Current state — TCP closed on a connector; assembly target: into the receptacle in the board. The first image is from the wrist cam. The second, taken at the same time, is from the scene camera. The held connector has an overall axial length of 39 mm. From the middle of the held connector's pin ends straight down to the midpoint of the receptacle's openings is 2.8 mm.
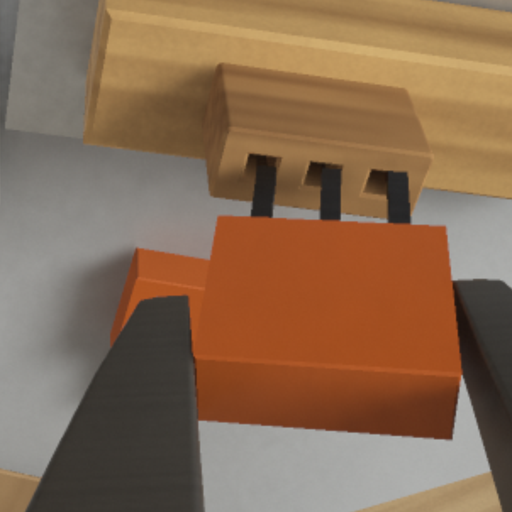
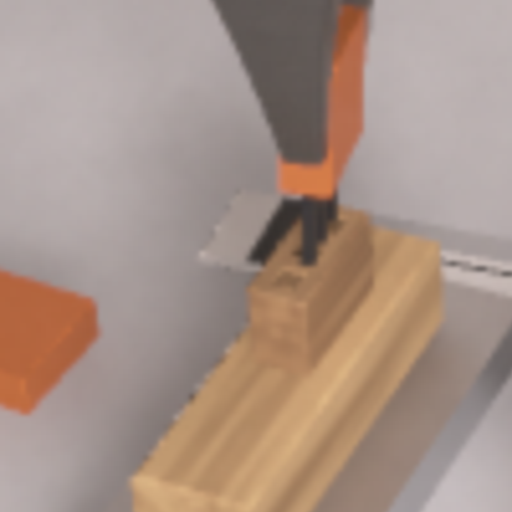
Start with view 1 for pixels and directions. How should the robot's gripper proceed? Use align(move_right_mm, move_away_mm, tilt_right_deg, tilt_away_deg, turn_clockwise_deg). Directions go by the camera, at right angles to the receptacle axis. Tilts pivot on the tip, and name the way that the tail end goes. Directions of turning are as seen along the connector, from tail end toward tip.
align(-1.3, 1.9, 9, 4, 13)
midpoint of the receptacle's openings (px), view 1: [321, 177]
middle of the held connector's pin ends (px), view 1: [331, 176]
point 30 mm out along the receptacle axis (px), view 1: [362, 343]
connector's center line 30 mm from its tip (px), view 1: [325, 339]
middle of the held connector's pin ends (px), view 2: [319, 240]
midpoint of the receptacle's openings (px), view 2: [309, 249]
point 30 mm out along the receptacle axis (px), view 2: [298, 107]
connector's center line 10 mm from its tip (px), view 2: [320, 188]
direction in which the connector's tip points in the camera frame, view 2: [-0.05, 0.85, 0.52]
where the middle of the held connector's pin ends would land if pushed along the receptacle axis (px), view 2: [320, 253]
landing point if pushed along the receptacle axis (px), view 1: [327, 163]

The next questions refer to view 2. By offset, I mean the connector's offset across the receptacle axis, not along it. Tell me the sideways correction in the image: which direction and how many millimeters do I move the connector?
Left, 2 mm

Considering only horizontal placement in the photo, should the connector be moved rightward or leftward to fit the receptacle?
It should be moved leftward.
